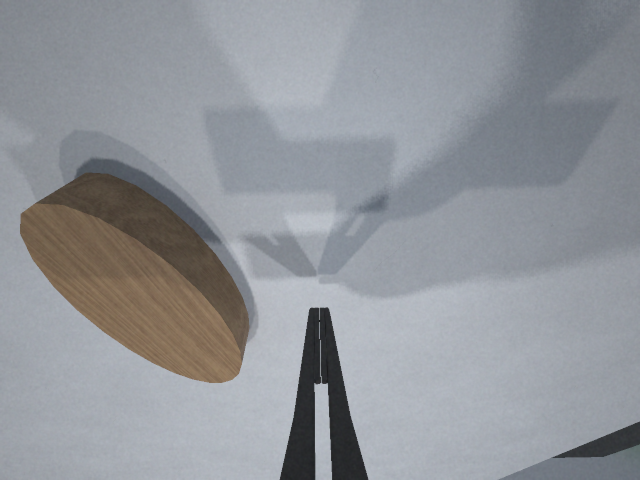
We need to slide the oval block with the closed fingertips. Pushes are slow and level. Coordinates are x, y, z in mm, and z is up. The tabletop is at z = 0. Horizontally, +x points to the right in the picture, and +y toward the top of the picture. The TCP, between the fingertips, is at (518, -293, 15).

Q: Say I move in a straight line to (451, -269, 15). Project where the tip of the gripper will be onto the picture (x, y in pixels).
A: (149, 277)

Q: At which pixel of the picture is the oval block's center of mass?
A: (170, 303)

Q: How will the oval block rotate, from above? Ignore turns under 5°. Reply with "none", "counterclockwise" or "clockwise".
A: counterclockwise
